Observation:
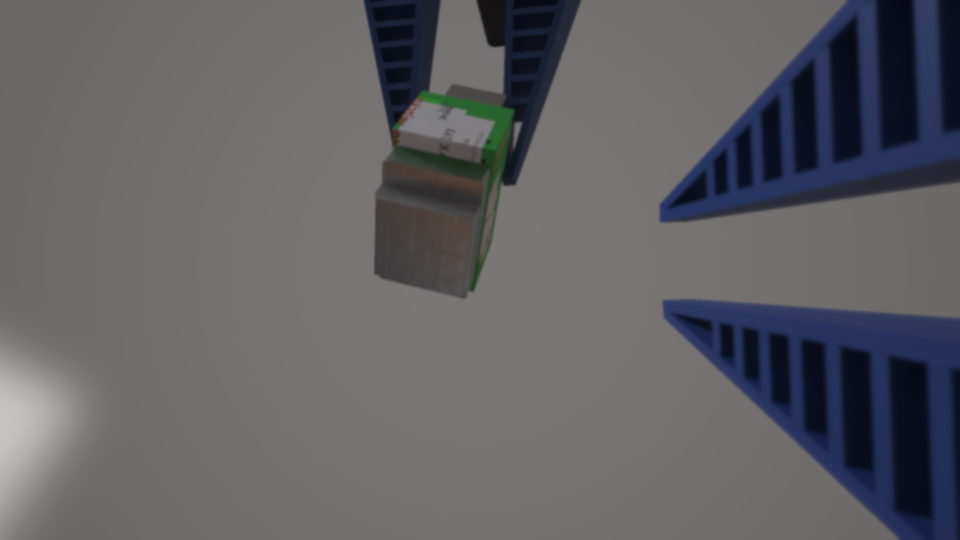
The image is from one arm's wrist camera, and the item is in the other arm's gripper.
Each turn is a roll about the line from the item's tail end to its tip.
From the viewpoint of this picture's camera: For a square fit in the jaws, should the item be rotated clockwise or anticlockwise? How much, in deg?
anticlockwise, 14 deg
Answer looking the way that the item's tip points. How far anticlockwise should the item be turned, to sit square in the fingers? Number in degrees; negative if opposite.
-14
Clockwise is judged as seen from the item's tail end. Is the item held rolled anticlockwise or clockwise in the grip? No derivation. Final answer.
anticlockwise
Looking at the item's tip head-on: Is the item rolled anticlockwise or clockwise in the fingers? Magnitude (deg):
clockwise, 14 deg
